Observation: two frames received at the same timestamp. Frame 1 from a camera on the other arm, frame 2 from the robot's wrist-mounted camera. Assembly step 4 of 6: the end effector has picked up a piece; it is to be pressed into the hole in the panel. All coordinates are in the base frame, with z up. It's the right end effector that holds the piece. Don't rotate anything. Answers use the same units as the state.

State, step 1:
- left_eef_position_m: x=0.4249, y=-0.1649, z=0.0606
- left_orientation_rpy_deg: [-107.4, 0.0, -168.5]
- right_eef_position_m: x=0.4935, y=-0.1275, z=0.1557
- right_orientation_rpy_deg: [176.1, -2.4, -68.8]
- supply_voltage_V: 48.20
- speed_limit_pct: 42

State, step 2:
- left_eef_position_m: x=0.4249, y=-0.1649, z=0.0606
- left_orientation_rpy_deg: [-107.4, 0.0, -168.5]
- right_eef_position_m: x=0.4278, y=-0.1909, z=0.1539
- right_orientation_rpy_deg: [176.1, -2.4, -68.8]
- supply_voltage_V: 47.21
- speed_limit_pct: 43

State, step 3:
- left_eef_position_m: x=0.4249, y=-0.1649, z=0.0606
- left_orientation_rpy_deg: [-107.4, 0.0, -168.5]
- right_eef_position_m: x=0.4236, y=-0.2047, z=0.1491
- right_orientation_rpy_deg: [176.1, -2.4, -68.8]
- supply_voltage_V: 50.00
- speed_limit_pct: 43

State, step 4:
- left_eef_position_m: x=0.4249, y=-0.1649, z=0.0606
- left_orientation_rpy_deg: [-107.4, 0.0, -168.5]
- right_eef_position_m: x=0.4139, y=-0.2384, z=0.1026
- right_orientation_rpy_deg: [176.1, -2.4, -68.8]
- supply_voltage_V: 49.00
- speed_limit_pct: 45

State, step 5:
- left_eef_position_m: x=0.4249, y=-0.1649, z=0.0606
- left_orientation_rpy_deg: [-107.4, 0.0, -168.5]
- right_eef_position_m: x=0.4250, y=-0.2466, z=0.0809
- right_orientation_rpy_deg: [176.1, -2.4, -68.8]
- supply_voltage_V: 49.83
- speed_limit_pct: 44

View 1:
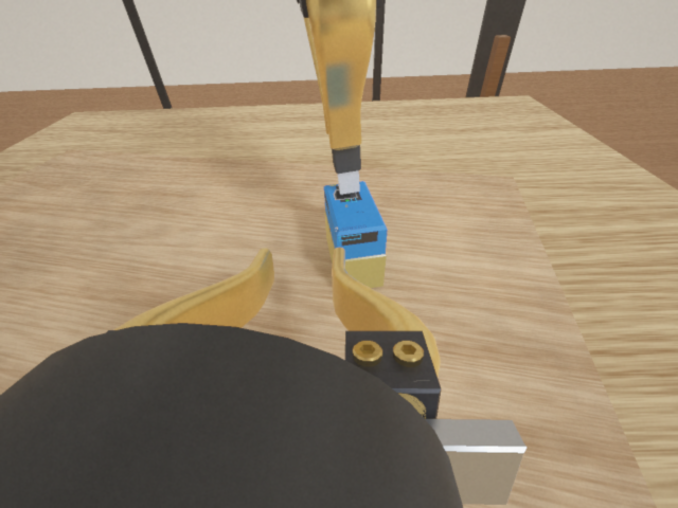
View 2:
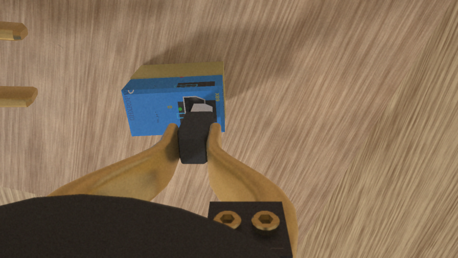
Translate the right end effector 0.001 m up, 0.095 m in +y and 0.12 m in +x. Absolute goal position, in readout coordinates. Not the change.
x=0.5450, y=-0.1516, z=0.0819

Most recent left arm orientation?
[-107.4, 0.0, -168.5]
